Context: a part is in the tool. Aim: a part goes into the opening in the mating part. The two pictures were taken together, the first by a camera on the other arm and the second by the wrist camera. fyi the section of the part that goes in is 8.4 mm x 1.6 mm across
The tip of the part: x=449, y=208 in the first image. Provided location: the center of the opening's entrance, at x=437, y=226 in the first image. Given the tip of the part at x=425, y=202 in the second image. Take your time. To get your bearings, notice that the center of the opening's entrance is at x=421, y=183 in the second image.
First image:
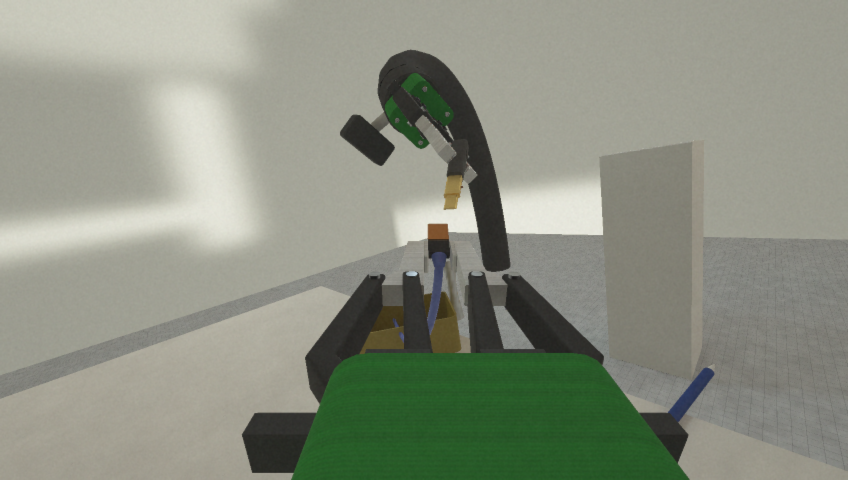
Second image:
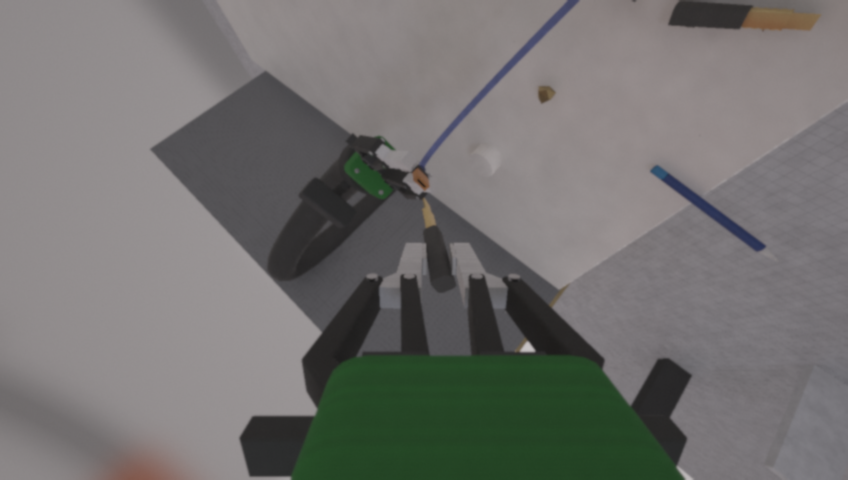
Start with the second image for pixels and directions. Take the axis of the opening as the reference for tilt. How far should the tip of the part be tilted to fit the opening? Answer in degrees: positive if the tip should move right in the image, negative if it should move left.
+3.6°
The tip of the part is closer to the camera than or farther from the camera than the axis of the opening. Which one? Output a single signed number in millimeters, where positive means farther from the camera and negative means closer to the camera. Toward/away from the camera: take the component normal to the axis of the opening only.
+8.5
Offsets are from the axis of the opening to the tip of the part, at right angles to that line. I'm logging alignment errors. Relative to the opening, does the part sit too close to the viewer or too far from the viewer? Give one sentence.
It sits too far from the viewer.
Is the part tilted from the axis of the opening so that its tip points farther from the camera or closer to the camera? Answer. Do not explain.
closer
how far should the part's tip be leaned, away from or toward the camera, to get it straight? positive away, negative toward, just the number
+9.3°
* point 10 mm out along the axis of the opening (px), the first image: x=437, y=215
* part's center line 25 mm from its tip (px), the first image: x=454, y=183
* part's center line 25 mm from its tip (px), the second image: x=431, y=226
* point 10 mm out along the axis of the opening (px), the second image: x=422, y=189
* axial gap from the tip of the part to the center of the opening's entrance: 11.9 mm
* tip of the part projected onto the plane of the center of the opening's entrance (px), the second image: x=424, y=194
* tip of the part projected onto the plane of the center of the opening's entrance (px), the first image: x=450, y=221
